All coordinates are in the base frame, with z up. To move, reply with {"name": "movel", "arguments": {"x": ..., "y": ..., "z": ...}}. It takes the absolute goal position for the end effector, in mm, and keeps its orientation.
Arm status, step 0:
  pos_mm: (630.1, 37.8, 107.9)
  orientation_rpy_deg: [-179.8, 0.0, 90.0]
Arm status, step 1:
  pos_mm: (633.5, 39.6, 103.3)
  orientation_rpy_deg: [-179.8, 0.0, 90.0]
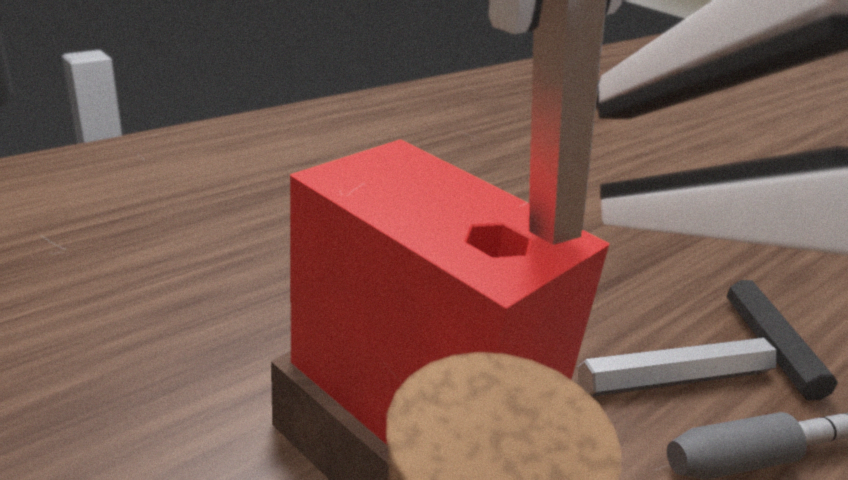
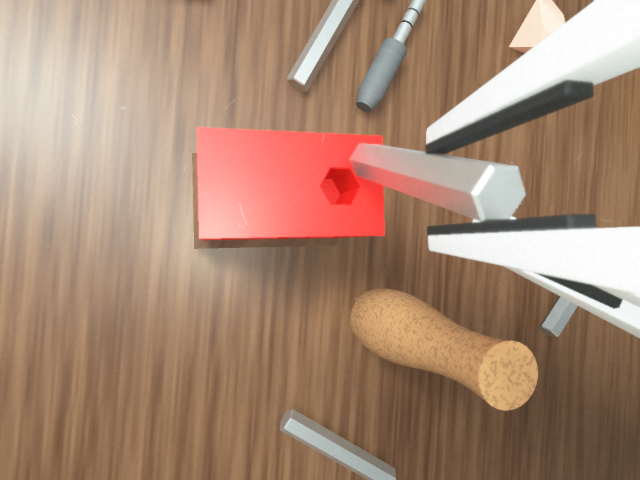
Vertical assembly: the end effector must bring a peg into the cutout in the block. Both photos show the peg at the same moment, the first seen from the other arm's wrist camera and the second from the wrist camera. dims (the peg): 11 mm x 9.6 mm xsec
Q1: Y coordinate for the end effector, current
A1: 39.6

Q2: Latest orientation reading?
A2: [-179.8, 0.0, 90.0]

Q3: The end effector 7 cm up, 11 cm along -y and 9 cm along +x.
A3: {"name": "movel", "arguments": {"x": 723.5, "y": -70.4, "z": 173.3}}

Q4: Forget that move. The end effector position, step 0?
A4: (630.1, 37.8, 107.9)
